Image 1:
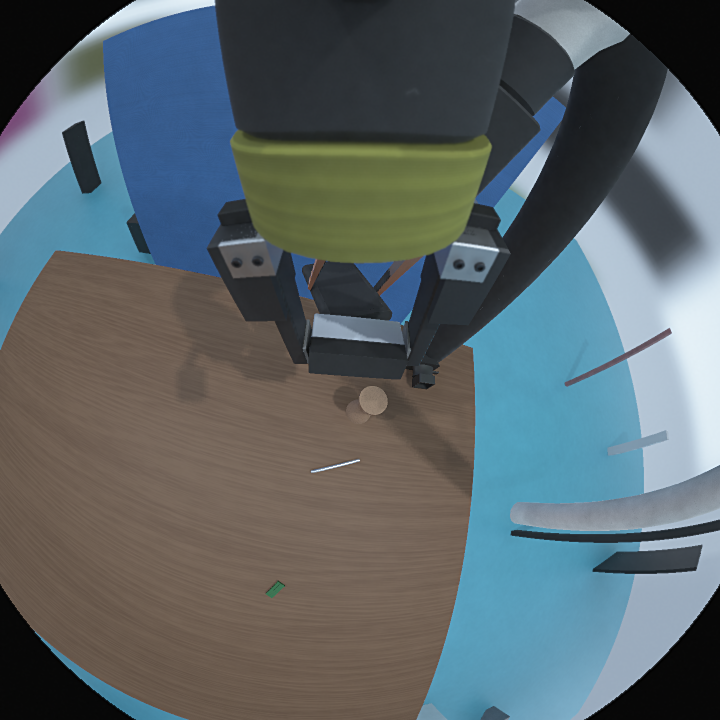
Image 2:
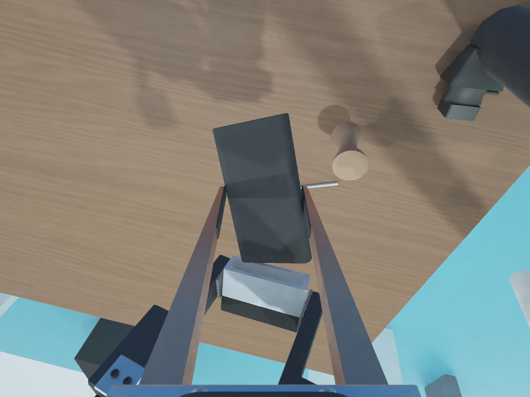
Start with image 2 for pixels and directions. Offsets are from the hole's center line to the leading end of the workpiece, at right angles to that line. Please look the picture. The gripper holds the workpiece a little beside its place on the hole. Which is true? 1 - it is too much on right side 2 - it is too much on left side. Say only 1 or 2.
1
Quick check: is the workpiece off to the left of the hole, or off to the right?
It's off to the right.
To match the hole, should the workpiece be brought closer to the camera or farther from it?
Closer
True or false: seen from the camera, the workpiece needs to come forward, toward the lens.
True
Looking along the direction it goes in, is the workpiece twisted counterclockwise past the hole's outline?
No.
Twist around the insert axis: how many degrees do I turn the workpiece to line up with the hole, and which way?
7°, counterclockwise
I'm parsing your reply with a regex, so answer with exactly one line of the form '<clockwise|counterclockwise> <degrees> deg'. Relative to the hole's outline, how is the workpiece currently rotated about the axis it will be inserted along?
clockwise 7 deg
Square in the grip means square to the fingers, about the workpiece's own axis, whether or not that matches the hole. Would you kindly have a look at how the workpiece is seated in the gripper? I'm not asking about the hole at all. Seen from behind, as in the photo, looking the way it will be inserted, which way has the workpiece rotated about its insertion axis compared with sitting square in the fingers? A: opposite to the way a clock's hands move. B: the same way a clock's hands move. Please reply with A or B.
B
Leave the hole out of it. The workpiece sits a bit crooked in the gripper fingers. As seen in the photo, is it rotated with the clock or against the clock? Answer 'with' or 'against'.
with
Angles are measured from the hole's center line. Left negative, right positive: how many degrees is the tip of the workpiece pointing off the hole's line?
18°
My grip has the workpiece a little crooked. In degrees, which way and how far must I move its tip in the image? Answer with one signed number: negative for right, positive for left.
18°
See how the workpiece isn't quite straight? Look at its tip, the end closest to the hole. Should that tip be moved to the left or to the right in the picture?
Left
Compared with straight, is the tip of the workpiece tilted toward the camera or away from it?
The tip is tilted 5° toward the camera.
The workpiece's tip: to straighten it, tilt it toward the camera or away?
Away, by 5°.
